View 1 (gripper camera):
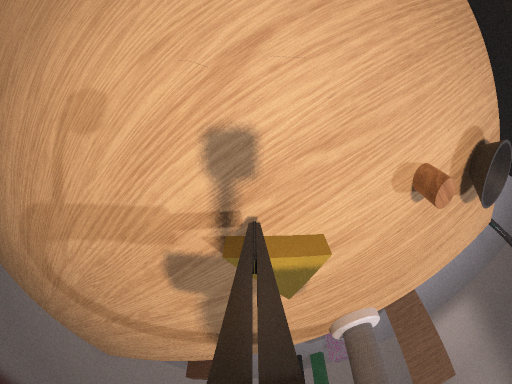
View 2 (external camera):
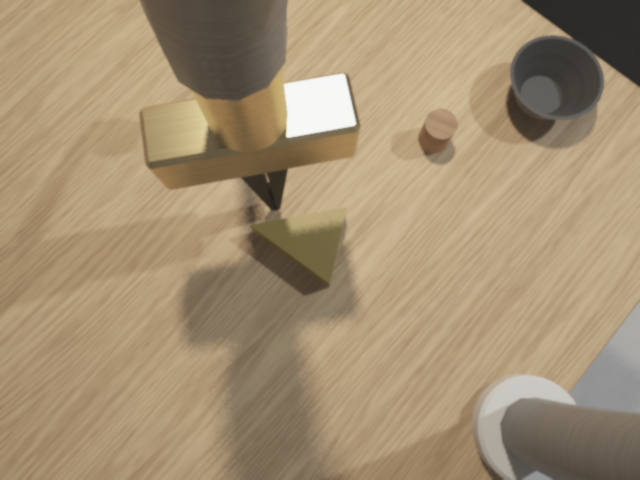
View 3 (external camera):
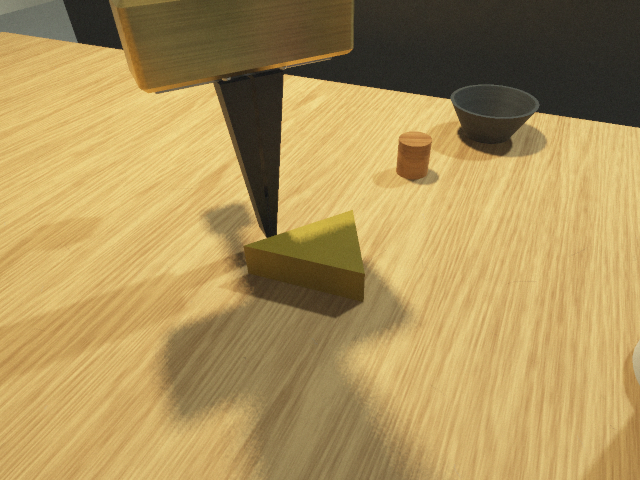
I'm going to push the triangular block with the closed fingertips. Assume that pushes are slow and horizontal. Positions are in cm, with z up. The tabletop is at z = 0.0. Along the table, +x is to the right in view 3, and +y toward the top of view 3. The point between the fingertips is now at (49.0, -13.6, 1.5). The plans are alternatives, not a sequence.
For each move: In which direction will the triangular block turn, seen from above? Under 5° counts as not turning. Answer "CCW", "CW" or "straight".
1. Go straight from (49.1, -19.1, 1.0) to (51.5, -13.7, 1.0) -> CW
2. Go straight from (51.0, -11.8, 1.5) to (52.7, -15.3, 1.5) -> straight
